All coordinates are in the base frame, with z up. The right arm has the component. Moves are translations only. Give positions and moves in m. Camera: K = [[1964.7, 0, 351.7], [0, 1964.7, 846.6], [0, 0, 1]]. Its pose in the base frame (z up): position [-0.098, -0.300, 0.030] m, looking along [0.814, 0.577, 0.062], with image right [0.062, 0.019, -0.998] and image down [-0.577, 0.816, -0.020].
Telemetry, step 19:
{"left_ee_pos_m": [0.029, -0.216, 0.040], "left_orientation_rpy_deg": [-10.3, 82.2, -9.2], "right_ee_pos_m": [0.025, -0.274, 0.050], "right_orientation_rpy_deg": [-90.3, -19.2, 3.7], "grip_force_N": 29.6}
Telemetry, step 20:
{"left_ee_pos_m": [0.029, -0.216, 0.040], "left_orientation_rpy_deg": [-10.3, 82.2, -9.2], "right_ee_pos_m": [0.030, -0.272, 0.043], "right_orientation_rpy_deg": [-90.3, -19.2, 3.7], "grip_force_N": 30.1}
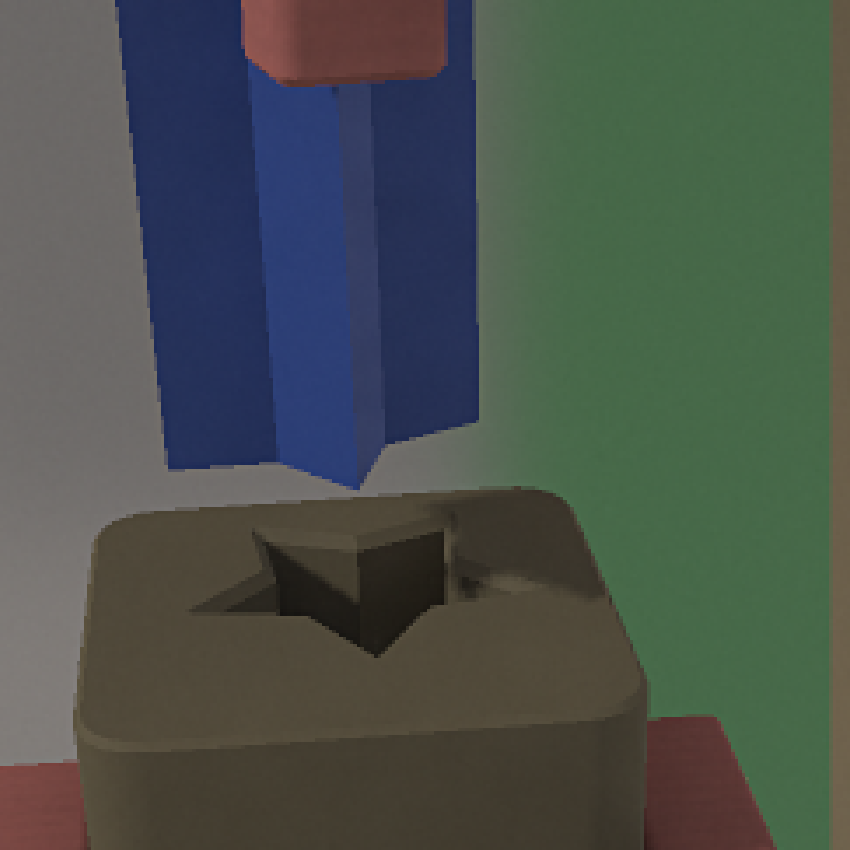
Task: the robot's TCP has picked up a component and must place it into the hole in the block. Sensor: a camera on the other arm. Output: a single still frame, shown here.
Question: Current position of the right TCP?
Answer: [0.030, -0.272, 0.043]
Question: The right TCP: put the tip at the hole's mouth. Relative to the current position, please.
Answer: [0.000, 0.011, -0.003]
